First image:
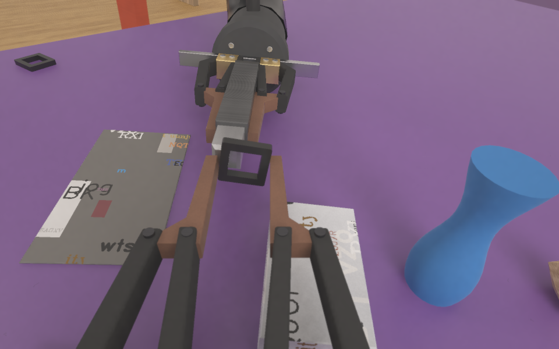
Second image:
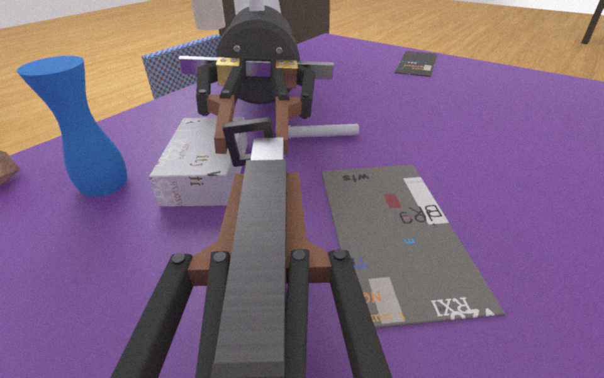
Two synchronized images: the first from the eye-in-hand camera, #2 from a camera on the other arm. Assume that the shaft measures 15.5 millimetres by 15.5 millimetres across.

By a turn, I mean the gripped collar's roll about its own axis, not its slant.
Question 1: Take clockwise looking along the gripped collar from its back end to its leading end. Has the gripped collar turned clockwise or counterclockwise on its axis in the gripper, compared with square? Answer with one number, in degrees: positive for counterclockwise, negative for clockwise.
-10
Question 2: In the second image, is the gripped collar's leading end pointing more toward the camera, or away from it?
Toward
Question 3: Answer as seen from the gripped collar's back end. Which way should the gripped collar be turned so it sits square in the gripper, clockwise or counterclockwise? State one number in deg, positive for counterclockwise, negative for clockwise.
10
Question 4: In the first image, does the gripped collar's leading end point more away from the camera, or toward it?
Away
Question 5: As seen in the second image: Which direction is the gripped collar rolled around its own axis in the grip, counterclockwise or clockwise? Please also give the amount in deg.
Counterclockwise, 10°
